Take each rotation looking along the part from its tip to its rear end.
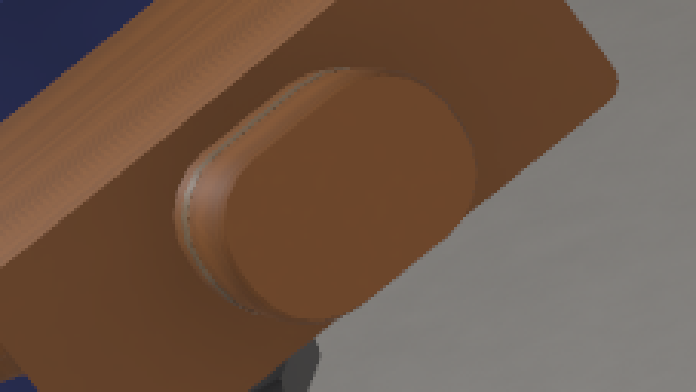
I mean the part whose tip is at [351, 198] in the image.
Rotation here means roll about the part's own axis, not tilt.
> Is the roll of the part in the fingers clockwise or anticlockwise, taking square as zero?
anticlockwise
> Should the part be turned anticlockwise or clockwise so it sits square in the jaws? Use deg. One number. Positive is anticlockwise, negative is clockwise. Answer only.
-14
